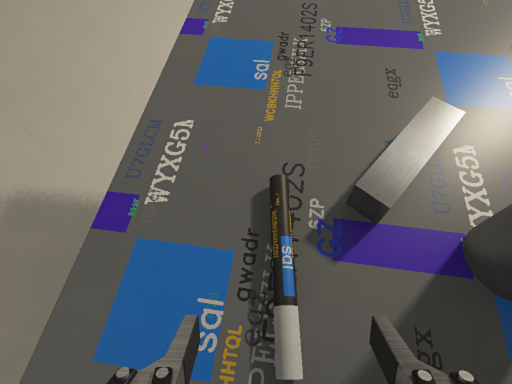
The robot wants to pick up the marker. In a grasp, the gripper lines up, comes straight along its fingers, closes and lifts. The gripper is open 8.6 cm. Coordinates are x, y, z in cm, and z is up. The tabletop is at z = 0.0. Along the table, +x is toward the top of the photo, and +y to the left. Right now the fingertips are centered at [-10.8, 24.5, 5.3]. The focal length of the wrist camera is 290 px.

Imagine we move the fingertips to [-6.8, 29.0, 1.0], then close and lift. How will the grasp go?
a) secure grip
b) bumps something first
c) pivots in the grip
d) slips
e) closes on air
b

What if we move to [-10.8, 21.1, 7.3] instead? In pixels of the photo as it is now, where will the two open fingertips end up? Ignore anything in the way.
[265, 324] and [462, 325]
